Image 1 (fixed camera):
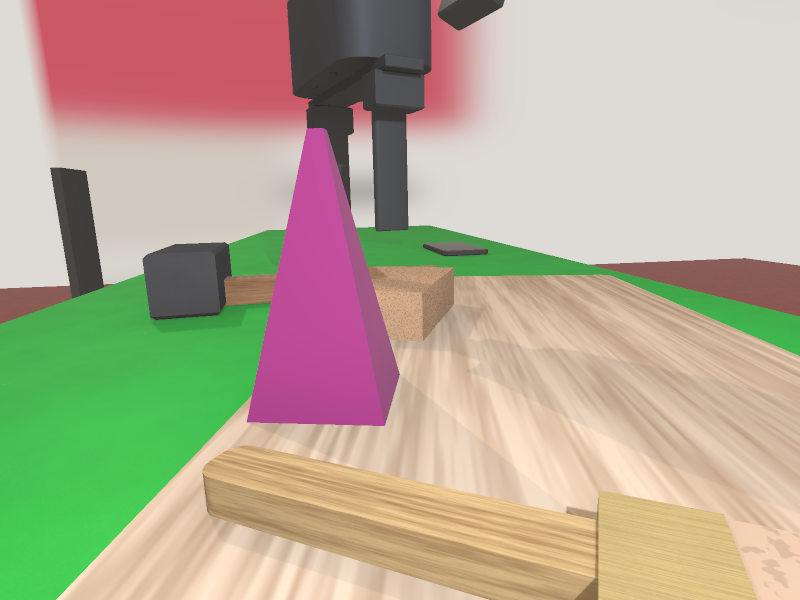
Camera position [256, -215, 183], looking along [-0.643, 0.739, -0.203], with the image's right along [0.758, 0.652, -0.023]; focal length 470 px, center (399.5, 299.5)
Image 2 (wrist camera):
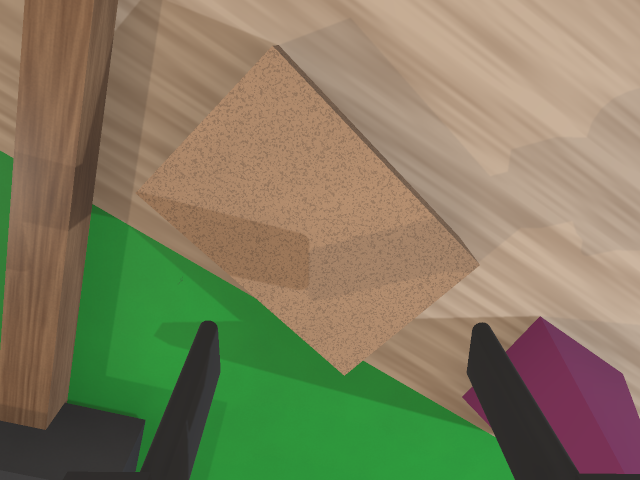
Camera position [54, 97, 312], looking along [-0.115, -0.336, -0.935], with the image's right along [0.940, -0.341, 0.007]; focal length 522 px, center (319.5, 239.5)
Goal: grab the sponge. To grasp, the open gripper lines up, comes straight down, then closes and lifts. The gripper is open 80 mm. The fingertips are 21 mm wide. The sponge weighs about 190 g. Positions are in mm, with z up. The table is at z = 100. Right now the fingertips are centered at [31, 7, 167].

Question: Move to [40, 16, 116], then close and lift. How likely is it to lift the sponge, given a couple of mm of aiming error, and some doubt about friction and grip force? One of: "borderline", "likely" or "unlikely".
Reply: unlikely

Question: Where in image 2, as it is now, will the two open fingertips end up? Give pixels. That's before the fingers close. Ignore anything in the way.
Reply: [253, 253] and [450, 255]

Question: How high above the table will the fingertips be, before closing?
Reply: 16 mm
